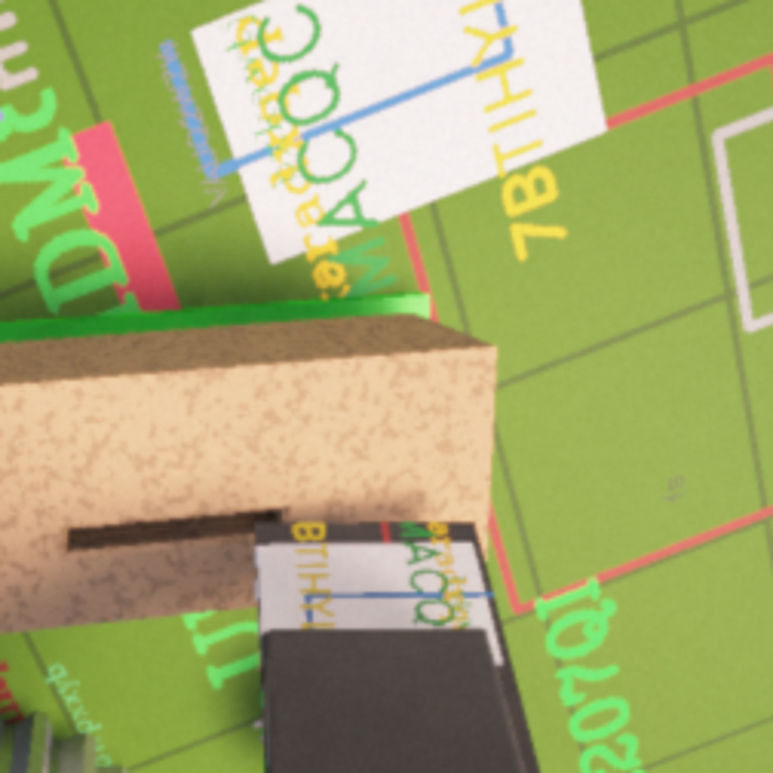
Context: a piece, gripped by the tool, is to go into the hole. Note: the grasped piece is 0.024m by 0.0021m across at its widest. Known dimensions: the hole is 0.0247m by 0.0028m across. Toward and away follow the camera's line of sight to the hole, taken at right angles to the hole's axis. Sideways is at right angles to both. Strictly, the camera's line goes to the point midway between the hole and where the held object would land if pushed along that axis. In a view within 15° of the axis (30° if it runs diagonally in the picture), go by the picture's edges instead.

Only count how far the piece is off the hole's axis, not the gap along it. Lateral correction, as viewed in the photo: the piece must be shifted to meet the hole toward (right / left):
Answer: Left
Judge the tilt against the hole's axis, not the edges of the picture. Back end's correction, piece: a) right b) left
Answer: a
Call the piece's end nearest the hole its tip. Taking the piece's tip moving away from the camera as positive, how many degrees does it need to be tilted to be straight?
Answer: 25°
